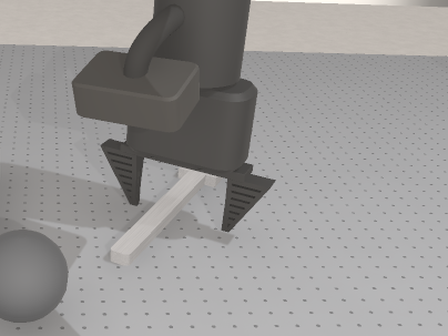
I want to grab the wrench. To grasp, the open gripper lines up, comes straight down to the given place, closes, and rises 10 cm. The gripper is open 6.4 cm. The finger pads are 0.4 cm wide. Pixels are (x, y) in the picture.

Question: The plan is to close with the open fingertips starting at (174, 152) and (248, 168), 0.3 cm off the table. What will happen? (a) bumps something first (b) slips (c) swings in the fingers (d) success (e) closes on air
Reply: e
